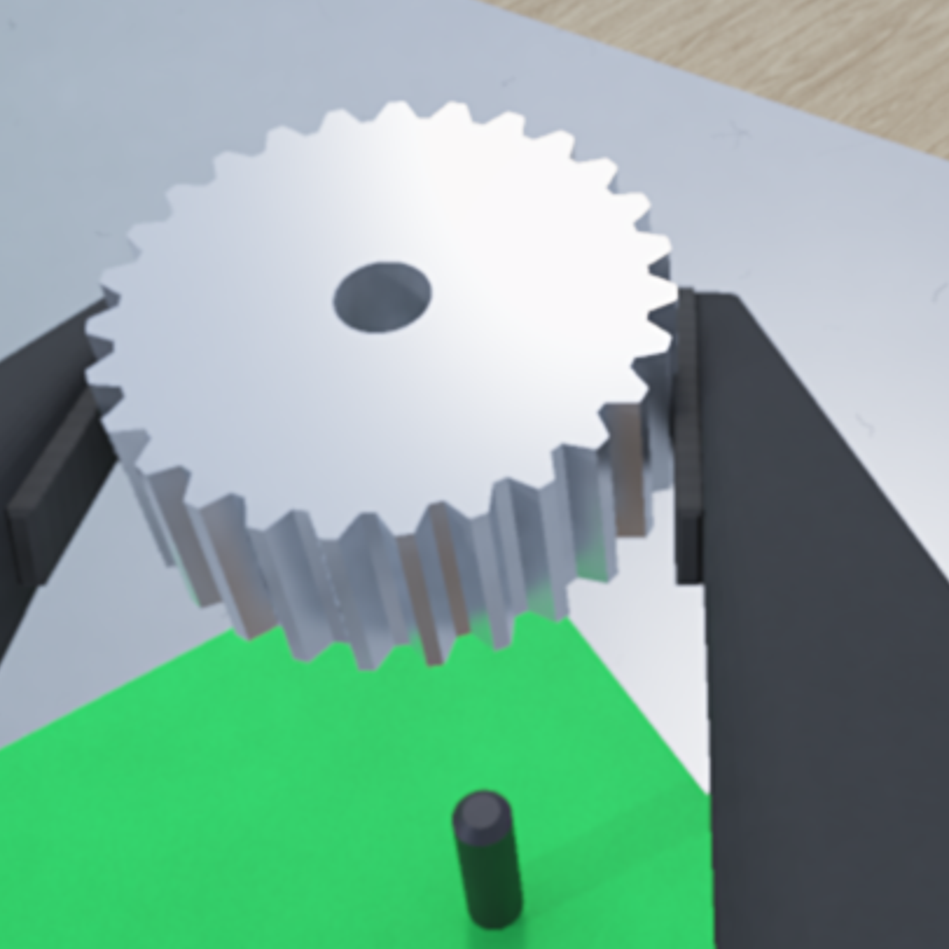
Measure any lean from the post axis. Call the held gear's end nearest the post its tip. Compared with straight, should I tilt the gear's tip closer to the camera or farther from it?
Closer to the camera.
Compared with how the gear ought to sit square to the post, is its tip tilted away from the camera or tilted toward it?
Away from the camera
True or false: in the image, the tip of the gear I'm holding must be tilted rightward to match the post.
False
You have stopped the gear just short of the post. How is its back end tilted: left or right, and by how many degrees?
Left, 2°
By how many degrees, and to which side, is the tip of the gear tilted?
2° to the right
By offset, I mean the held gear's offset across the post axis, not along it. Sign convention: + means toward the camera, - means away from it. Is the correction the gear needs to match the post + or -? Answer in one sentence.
The correction is +.
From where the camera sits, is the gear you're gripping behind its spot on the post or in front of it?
Behind
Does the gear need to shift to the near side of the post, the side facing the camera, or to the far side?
near
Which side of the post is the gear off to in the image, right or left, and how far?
Left, 0.8 mm
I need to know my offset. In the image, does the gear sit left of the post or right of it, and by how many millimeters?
Left of it, 0.8 mm
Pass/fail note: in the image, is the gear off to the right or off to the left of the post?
Off to the left
